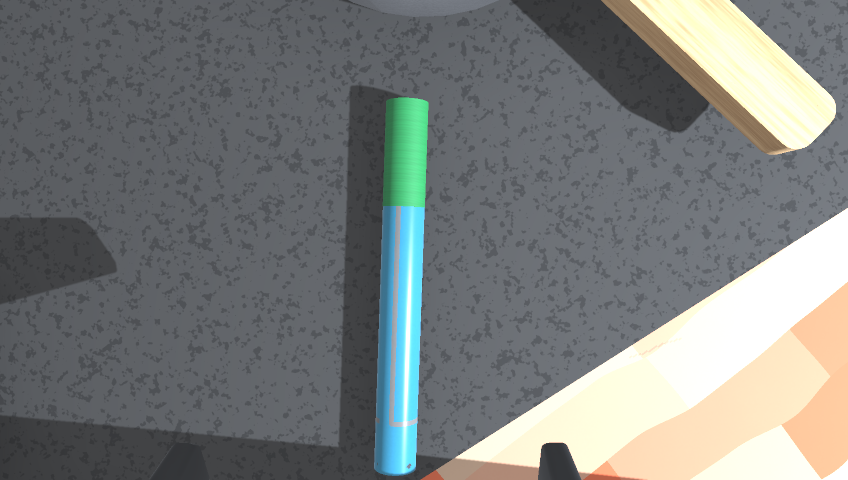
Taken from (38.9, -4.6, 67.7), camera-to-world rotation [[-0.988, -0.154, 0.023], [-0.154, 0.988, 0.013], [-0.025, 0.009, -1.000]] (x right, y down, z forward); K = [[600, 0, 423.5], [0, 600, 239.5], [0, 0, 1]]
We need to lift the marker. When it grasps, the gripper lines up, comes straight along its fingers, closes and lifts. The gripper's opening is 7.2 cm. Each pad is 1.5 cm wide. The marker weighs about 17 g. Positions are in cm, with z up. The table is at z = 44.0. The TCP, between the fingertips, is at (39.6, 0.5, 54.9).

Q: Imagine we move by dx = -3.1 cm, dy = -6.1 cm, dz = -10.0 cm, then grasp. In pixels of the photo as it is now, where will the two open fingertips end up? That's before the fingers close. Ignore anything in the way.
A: (412, 217) and (603, 215)

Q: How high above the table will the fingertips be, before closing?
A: 0.9 cm

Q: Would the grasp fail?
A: Yes
